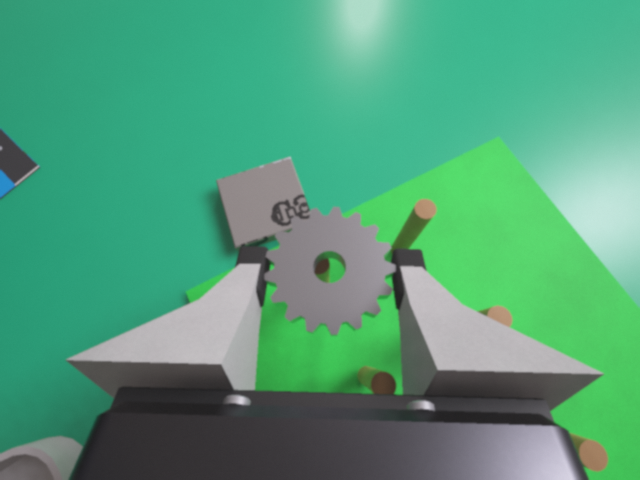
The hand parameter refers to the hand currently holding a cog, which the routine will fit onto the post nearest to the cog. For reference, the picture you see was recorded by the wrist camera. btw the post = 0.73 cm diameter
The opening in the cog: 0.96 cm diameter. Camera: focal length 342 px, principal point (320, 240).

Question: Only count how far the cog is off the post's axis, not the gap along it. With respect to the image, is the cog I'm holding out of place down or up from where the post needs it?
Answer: down
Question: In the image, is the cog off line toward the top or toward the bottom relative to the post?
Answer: Toward the bottom
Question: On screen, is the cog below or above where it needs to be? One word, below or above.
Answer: below
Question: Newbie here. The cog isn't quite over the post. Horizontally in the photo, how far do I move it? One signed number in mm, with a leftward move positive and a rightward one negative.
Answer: +3.5 mm
